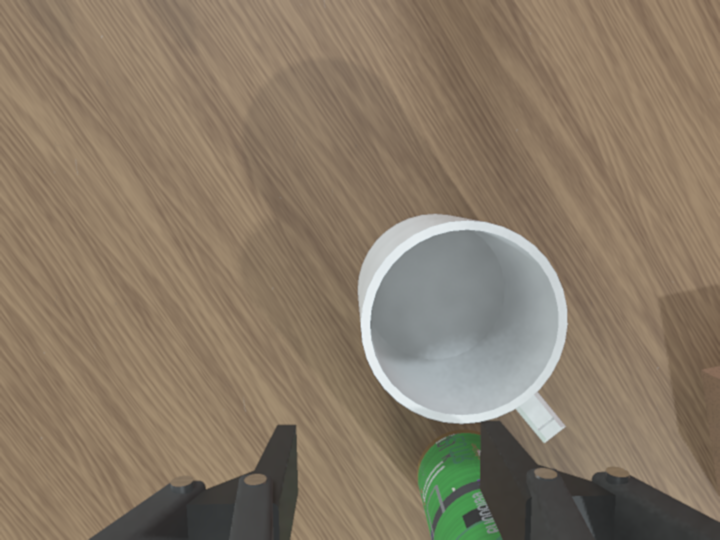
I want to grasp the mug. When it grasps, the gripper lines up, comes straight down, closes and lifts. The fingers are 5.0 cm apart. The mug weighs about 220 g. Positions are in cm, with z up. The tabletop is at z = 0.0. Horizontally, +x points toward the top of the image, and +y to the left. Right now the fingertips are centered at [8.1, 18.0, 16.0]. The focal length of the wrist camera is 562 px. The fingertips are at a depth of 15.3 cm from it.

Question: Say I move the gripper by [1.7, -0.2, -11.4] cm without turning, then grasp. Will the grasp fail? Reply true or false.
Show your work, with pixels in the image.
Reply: Open fingertips: [322, 312] and [428, 311]
Their height above the table: 4.6 cm
Way in: clear.
The fingers overlap it by 3.8 cm from their tips.
Width at the pads: 0.6 cm
Once gripped, the pads press on it about 10° from head-on.
Weight: about 220 g
Center of mass: [451, 310], 4.3 cm horizontally from the middle of where it's gripped
The pads can hold that.
Answer: false

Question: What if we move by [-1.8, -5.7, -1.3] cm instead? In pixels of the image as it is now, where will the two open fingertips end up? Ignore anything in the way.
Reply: [490, 493] and [654, 490]

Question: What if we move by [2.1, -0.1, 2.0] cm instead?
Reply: [290, 414] and [505, 409]

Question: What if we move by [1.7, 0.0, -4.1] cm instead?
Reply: [307, 356] and [453, 353]

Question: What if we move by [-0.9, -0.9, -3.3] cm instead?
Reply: [333, 439] and [482, 436]

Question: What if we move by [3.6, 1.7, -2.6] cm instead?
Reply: [247, 310] and [407, 308]
